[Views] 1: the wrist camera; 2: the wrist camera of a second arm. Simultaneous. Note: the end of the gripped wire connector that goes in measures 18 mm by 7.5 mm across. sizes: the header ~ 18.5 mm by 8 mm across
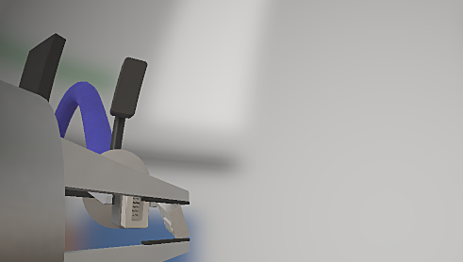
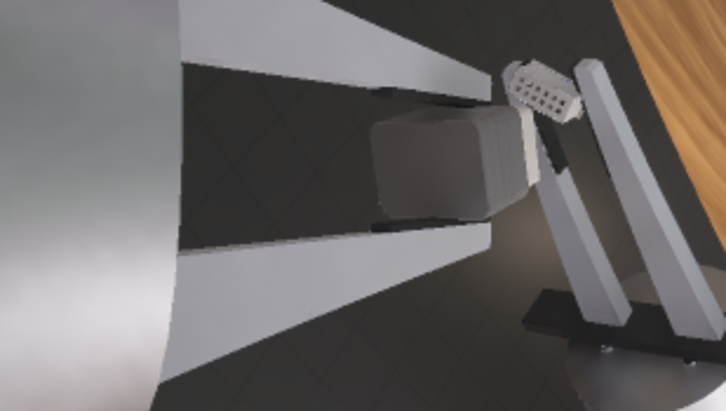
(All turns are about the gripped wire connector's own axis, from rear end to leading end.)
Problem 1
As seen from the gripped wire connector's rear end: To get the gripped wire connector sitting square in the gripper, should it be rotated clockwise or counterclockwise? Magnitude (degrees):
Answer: 30.6 degrees clockwise
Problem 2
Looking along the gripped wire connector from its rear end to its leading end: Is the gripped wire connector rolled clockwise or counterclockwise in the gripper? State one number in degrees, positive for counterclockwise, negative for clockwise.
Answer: 30.6
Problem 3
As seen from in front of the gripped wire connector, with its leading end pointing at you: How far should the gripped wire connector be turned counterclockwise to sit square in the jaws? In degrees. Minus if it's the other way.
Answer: 30.6
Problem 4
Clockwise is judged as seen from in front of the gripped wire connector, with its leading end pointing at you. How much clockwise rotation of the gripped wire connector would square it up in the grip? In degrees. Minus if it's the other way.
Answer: -30.6
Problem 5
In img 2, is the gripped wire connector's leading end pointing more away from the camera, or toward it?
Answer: toward
